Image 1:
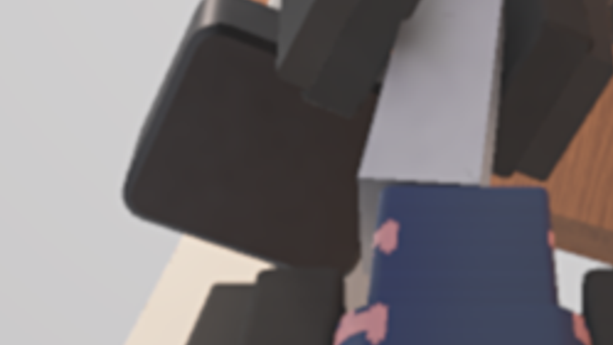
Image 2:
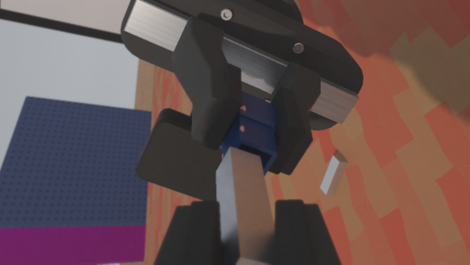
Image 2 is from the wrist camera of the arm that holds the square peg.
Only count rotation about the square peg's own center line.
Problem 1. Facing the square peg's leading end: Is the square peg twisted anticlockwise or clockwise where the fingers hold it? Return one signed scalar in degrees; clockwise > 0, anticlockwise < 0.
-27
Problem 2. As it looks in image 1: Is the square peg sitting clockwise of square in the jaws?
no
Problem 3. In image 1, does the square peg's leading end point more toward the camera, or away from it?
toward
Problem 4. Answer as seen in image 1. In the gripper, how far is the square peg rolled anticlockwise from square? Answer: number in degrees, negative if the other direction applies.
27
